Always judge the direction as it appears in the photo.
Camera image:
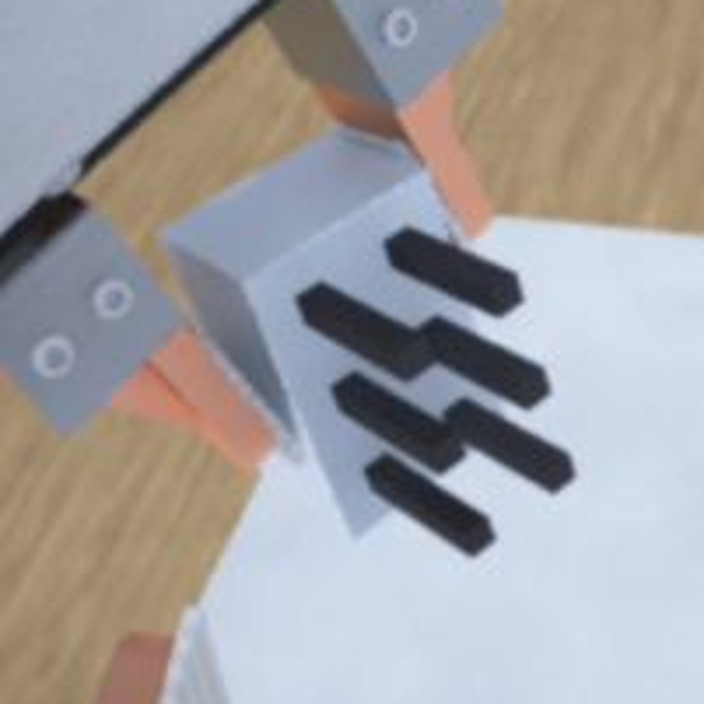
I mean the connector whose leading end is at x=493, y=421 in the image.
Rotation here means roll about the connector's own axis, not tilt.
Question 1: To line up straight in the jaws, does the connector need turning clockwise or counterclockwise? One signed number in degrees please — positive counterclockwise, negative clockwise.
14
